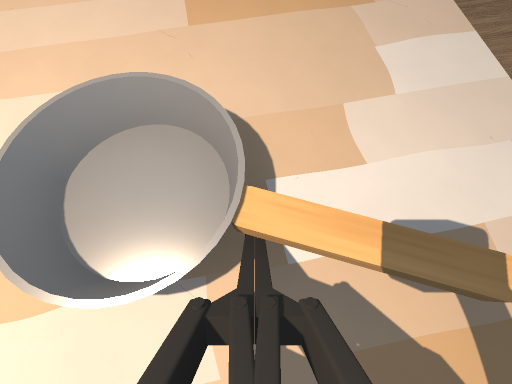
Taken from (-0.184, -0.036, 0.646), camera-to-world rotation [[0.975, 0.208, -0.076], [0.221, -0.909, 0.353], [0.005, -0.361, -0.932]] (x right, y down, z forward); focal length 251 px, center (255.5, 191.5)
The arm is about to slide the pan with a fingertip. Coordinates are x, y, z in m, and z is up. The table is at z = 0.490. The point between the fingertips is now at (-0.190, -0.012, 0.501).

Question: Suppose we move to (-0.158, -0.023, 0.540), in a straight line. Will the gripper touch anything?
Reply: Yes

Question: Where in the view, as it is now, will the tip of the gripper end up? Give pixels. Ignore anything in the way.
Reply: (324, 269)
